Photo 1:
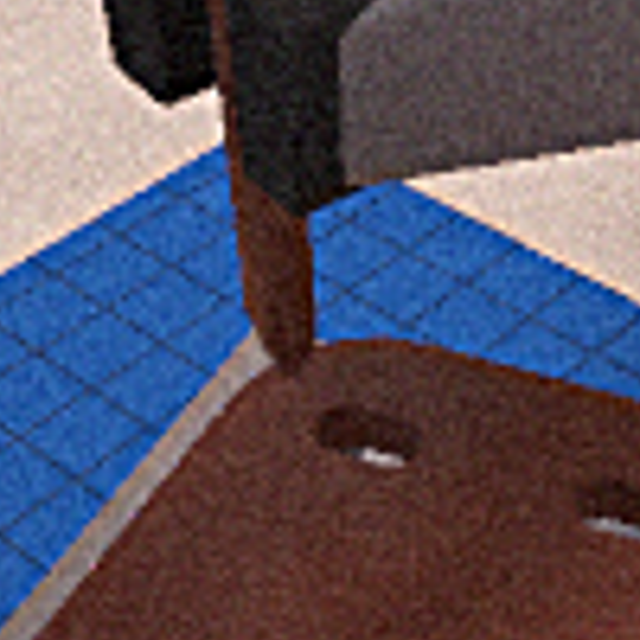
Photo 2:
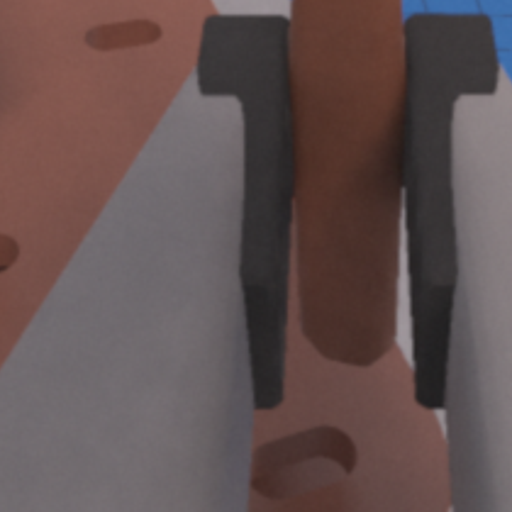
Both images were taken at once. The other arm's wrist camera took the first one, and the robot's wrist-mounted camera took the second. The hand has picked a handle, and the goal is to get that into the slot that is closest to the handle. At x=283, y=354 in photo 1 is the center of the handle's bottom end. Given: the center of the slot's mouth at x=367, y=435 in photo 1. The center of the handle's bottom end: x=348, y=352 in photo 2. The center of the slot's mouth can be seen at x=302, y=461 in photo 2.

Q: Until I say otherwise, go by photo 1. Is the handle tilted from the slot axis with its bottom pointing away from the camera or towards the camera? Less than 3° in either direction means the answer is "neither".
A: away
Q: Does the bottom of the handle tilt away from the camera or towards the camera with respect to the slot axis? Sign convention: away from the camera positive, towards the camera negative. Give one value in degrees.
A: +4
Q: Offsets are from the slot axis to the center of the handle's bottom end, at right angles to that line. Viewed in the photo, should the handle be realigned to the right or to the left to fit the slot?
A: Right
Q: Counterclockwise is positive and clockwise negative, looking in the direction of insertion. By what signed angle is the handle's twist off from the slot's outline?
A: -38°
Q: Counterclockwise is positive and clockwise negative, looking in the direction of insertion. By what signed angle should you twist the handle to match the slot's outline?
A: +38°
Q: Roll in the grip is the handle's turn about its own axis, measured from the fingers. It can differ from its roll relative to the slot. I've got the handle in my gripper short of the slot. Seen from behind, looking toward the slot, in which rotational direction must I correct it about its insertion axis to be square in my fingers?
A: Counter-clockwise
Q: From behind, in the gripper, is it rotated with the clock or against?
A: with
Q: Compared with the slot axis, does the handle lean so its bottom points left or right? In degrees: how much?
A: left, 6°
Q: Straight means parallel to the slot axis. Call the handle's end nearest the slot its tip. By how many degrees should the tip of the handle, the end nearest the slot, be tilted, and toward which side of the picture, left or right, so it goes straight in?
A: 6° to the right
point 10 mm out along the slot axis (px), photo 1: x=353, y=361
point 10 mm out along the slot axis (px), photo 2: x=311, y=405
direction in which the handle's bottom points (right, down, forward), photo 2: [0.01, 0.79, 0.61]
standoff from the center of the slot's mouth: 11.9 mm
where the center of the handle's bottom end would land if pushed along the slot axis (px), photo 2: x=336, y=418
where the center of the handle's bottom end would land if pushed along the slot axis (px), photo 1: x=305, y=443
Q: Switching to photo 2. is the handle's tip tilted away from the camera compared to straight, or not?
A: yes
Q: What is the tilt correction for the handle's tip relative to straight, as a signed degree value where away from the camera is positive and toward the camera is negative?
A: -4°
